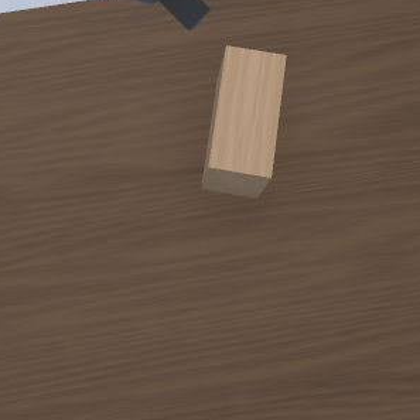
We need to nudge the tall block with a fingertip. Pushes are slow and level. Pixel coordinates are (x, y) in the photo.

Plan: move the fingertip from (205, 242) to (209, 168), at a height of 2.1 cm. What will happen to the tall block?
It slides, and turns clockwise by about 15° (seen from above).
